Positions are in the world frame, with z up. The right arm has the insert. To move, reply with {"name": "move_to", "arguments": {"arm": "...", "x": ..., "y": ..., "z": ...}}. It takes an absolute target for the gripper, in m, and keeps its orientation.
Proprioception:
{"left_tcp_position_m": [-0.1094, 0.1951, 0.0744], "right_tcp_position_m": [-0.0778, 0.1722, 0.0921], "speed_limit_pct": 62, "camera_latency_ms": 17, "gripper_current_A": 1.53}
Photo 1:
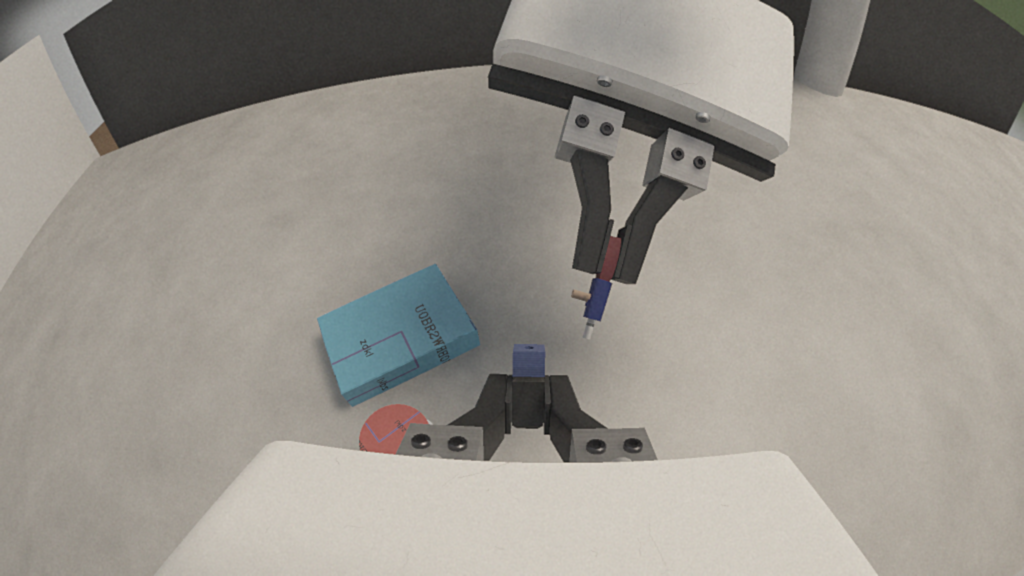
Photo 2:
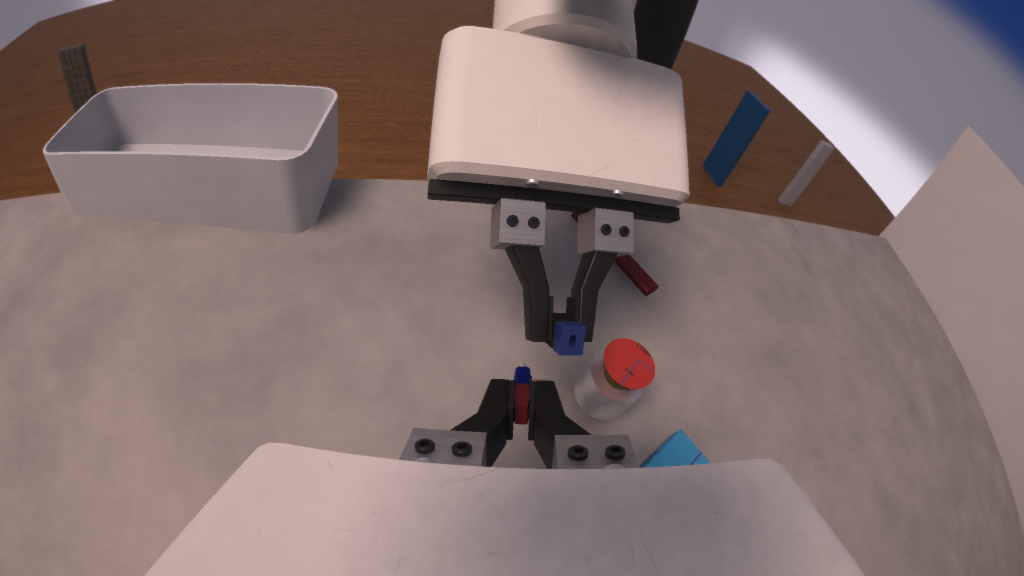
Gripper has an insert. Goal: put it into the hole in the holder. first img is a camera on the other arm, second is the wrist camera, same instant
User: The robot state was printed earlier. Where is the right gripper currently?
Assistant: [-0.0778, 0.1722, 0.0921]
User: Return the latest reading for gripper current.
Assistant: 1.53 A
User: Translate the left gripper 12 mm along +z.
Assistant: {"name": "move_to", "arguments": {"arm": "left", "x": -0.1094, "y": 0.1951, "z": 0.0864}}
